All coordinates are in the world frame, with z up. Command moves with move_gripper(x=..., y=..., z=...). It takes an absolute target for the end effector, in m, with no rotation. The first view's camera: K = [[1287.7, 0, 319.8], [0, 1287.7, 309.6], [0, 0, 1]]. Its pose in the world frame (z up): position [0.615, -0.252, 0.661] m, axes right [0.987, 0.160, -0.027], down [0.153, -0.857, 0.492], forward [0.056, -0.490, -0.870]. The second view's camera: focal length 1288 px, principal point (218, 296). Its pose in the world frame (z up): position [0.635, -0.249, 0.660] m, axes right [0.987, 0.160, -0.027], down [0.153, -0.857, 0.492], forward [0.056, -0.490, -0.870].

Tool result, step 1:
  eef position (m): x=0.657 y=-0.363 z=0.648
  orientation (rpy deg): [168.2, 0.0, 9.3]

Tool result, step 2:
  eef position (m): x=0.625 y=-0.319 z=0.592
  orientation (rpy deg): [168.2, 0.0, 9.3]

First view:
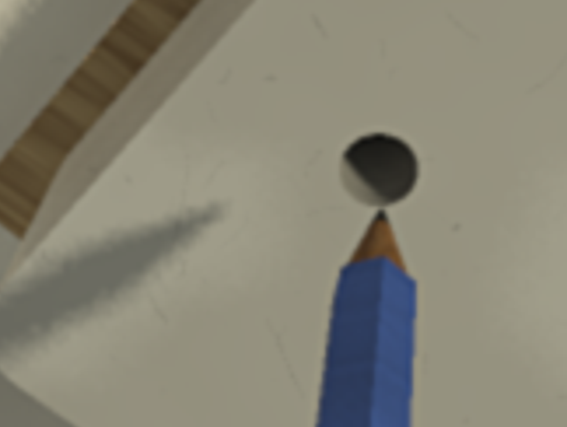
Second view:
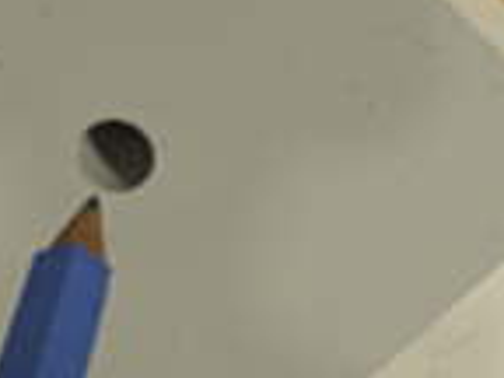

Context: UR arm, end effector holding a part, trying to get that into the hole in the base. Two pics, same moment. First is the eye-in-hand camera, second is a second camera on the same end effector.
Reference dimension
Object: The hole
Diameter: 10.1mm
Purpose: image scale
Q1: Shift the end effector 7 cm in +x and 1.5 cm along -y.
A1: move_gripper(x=0.695, y=-0.334, z=0.592)
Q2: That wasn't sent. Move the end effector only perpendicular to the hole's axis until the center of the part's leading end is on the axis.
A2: move_gripper(x=0.626, y=-0.323, z=0.592)
